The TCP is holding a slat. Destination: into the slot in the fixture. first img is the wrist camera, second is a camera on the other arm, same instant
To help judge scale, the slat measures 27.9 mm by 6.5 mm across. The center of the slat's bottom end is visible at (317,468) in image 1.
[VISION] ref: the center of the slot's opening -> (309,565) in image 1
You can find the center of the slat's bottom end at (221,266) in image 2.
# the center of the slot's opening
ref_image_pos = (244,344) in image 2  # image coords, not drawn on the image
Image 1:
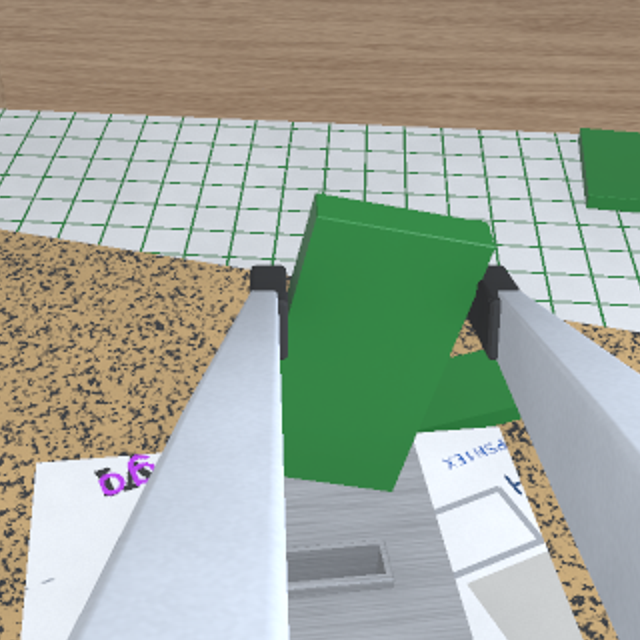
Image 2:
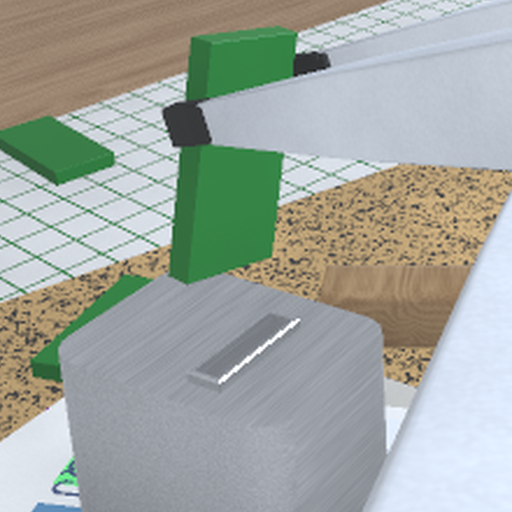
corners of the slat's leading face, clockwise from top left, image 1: (243,445), (388,465), (391,492), (243,472)
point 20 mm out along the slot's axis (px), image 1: (311,493)
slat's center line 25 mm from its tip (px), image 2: (232,168)
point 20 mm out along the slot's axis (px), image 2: (238,272)
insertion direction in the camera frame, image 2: [-0.01, 0.93, 0.37]
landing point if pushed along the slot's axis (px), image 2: (227,332)
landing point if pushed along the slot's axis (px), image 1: (315,534)

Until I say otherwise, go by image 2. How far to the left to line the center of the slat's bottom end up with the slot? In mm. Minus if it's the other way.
-4

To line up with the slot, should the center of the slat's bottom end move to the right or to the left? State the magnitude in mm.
4 mm right

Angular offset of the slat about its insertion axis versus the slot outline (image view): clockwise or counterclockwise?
clockwise

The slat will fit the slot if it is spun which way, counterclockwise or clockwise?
counterclockwise

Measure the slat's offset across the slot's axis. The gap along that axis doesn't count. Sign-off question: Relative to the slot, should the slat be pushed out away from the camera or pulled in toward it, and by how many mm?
In toward the camera, 6 mm

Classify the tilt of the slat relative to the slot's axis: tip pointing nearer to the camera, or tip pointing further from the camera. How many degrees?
6° nearer

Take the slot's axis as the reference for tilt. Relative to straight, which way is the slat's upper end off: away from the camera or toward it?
Its upper end is off away from the camera.

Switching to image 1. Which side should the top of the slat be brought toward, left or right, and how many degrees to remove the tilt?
Left, 12°
